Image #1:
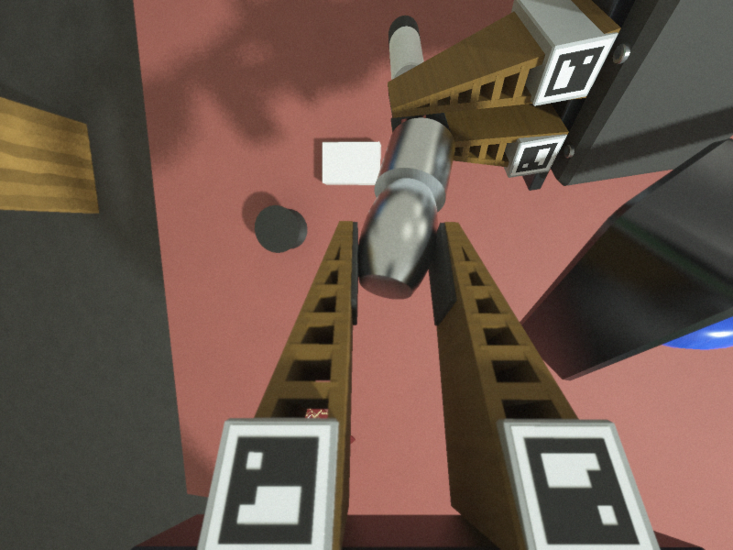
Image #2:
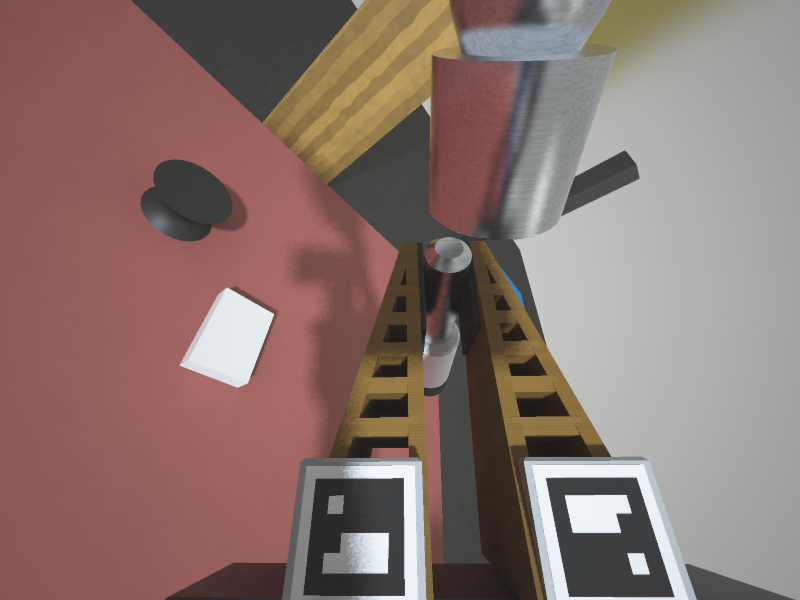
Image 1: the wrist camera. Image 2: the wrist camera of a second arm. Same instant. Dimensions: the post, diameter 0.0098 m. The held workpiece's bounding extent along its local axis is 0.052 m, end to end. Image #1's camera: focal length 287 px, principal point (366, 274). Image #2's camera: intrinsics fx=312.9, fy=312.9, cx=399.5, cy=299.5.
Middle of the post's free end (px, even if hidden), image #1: (416, 141)
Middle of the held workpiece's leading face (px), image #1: (421, 147)
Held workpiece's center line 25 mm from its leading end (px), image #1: (406, 206)
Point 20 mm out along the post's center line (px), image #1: (420, 181)
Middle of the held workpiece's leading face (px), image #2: (491, 206)
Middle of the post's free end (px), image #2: (449, 247)
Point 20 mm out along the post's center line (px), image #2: (463, 156)
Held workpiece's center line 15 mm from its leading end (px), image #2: (509, 104)
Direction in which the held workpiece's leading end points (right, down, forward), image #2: [0.04, 0.73, 0.68]
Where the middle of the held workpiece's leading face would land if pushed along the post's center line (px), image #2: (479, 250)
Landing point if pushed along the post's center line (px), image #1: (418, 126)
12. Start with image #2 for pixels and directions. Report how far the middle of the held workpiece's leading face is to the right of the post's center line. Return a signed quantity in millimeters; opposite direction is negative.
6
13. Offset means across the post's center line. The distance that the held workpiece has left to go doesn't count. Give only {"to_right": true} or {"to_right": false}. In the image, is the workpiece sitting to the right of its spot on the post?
{"to_right": true}
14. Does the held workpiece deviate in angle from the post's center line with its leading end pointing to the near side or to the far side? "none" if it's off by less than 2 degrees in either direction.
Near side
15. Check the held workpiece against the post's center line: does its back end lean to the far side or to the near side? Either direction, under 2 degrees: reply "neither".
Far side
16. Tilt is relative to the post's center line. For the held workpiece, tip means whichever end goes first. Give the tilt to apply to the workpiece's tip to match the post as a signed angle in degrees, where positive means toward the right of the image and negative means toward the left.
-5°
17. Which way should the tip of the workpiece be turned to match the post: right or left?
Left
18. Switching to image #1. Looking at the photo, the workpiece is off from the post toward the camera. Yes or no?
Yes
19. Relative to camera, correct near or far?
Far
